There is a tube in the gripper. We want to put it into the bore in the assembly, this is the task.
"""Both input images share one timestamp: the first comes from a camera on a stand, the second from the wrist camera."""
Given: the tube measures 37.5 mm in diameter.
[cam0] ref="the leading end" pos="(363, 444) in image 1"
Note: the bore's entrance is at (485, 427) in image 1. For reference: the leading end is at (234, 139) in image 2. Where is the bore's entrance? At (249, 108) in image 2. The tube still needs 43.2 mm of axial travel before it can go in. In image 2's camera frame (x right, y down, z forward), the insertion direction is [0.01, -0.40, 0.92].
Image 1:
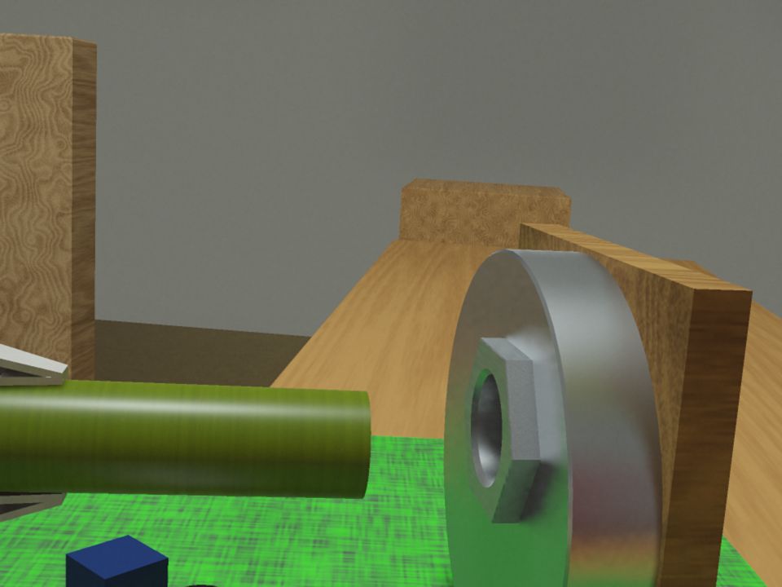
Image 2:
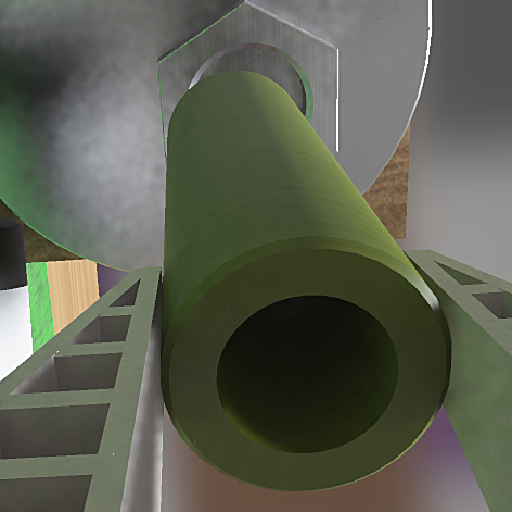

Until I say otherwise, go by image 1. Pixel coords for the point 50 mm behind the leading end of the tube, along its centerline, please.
(219, 440)

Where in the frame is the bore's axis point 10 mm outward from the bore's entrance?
(458, 427)

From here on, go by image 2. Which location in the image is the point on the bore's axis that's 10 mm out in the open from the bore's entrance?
(251, 115)

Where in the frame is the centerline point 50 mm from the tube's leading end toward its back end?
(251, 193)

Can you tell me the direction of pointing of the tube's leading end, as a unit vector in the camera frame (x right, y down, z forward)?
[-0.01, -0.38, 0.93]

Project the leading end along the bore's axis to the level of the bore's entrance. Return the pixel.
(227, 104)

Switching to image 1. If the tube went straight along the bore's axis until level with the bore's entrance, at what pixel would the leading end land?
(482, 444)

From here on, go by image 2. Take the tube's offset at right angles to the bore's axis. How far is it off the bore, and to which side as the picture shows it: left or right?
7.1 mm to the left

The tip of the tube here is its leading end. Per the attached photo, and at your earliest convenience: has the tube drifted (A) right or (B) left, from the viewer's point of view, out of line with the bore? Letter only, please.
B

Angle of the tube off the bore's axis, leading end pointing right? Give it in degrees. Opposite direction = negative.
-1

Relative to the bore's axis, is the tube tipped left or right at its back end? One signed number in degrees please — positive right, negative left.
1

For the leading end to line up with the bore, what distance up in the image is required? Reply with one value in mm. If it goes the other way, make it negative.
-1.2

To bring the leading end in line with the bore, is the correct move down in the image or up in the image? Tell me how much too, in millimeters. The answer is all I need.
down, 1.2 mm

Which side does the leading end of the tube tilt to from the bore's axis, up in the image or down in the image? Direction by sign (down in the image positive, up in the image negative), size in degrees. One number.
1

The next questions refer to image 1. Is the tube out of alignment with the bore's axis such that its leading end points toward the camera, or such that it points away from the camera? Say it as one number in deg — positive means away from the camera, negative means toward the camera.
-1
